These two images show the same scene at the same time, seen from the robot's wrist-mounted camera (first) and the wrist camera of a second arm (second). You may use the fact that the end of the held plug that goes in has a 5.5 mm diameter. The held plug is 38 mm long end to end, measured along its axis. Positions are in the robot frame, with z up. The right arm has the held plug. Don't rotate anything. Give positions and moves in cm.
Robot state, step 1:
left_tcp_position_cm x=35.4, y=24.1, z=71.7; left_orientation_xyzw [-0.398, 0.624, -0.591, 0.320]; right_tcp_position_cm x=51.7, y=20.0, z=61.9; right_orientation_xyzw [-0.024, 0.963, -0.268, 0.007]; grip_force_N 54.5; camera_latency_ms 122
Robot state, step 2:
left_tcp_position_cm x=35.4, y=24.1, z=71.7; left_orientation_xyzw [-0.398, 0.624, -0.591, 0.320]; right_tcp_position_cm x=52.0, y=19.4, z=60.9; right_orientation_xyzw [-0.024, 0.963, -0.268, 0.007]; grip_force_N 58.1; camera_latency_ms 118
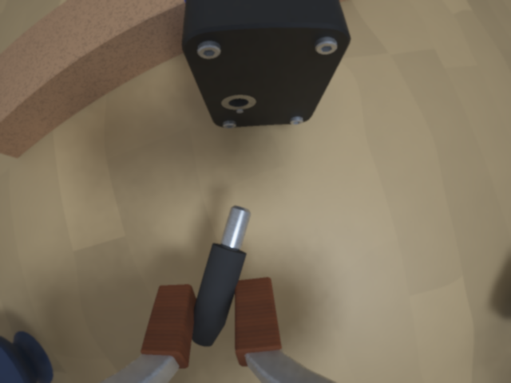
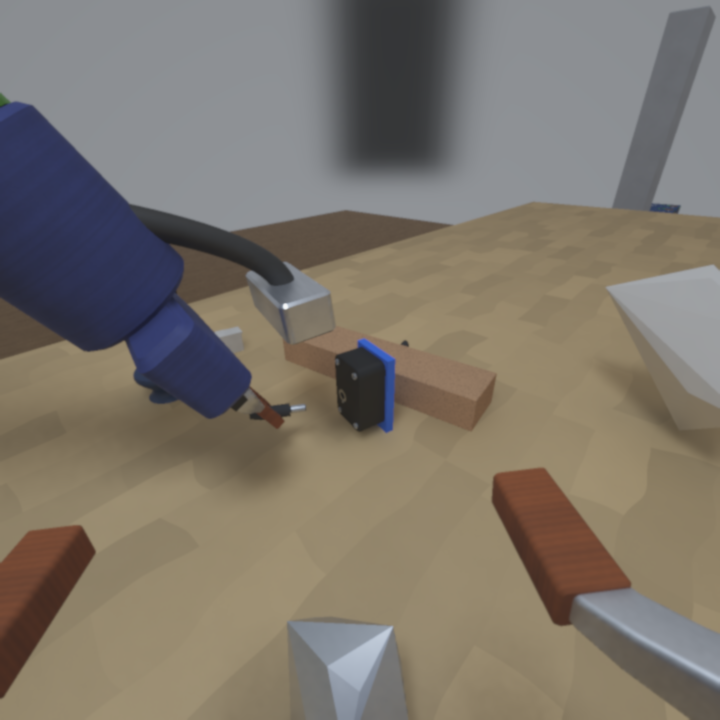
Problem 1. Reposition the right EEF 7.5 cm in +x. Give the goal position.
x=59.5, y=19.4, z=60.9
